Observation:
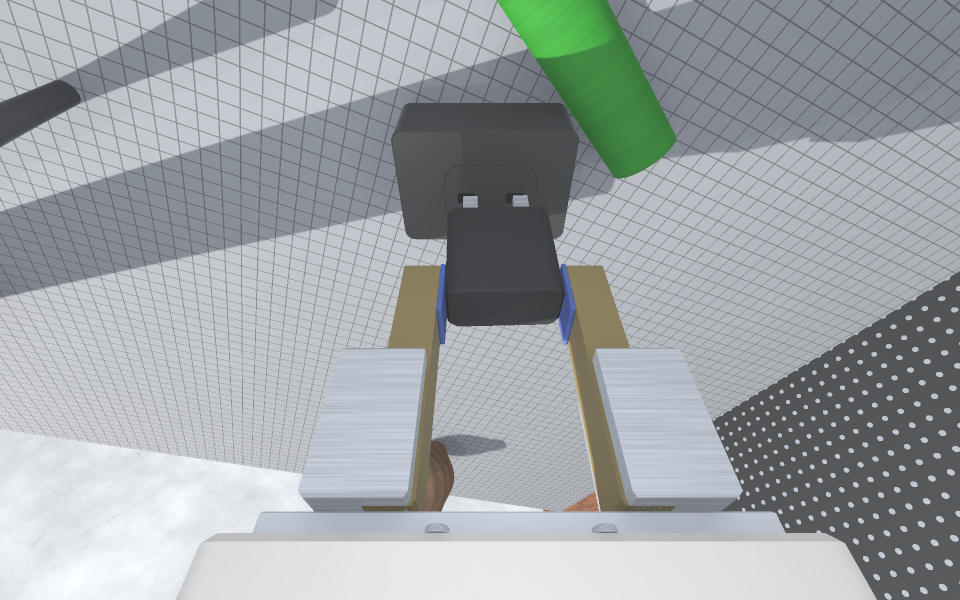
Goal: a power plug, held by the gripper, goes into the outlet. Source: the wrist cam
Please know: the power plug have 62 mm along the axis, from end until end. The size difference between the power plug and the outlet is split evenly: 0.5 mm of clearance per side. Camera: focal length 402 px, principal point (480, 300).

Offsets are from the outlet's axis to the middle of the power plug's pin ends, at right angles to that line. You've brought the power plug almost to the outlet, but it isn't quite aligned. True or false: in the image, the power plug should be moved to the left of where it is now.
True

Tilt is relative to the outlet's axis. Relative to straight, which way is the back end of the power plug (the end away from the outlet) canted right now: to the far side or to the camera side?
Far side

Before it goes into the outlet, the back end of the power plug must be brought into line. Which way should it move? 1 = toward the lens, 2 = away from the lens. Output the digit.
1

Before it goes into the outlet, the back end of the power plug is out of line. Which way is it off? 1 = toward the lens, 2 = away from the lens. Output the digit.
2

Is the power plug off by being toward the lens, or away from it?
Toward the lens, 1.6 mm.

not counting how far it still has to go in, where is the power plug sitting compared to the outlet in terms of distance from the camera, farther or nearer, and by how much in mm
nearer, 1.6 mm
